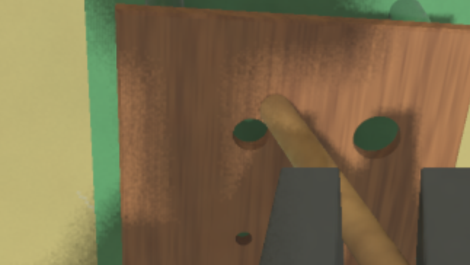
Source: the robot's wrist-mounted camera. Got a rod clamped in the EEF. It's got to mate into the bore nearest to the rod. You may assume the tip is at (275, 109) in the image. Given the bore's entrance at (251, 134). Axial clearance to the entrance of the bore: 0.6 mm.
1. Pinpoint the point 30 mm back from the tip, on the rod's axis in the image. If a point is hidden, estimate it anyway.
(368, 243)

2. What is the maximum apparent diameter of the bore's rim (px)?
37 px

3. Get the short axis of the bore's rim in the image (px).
32 px

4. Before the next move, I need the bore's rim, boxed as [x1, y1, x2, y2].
[232, 118, 269, 150]

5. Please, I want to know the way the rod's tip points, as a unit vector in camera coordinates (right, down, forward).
[-0.40, -0.54, 0.74]

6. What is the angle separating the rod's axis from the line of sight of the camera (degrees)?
32°

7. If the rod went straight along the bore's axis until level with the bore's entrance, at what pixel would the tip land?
(274, 107)

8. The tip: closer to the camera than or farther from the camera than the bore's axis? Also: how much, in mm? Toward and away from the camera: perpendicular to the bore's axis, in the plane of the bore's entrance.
Closer, 3.3 mm

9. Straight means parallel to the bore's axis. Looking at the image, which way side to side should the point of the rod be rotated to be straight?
Right

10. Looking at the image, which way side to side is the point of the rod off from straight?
Left
